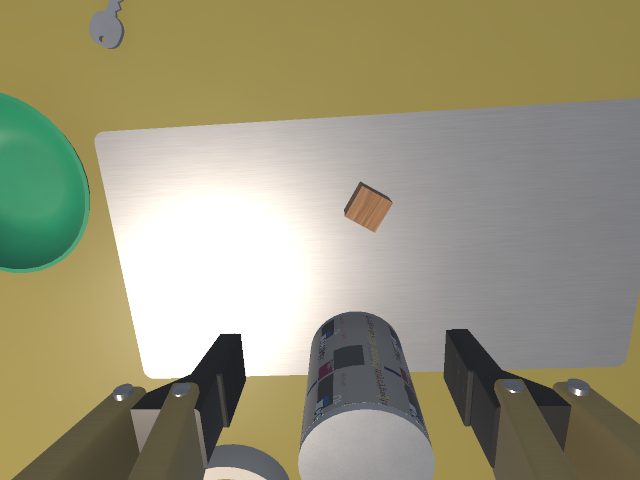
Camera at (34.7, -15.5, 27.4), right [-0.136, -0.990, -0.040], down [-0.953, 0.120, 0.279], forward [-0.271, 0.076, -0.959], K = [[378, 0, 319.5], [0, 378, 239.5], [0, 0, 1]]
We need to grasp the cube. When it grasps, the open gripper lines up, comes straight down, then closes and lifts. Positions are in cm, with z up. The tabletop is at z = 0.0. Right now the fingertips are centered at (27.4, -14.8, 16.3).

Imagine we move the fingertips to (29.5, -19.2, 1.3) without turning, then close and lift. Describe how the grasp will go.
A finger hits the cube on the way in.

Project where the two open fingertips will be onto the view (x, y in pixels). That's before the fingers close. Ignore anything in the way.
(350, 201) and (448, 197)

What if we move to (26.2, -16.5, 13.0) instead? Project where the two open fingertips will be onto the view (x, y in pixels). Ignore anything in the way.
(305, 333) and (465, 331)

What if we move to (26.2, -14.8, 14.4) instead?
(260, 357) and (432, 354)

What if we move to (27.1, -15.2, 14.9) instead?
(264, 341) and (445, 338)

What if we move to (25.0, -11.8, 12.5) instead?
(209, 362) and (356, 360)
